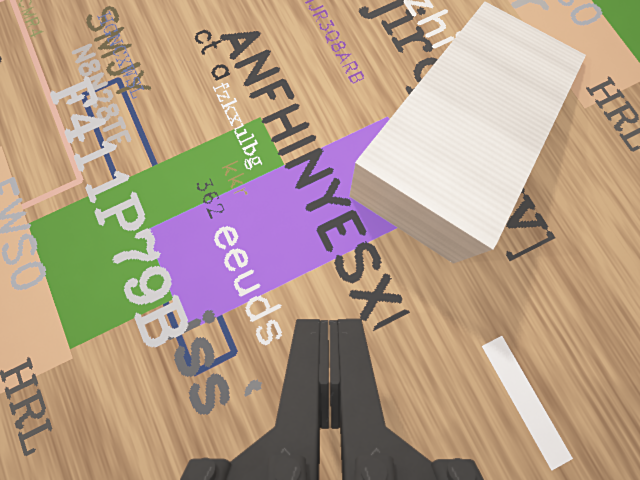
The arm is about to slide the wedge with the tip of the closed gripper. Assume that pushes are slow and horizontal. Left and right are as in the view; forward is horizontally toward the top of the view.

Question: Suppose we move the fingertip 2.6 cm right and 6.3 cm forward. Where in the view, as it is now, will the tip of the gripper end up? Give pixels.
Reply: (407, 143)

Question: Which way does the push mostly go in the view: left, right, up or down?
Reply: up

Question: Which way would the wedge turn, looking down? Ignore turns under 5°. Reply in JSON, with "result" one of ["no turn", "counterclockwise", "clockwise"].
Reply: {"result": "clockwise"}

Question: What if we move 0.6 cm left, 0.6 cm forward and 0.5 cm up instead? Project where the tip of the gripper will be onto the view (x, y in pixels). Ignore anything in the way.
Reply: (307, 320)

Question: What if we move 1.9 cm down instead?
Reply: (329, 336)

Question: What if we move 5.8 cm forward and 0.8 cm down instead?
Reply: (328, 170)

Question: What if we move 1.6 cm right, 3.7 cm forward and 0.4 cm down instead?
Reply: (377, 223)
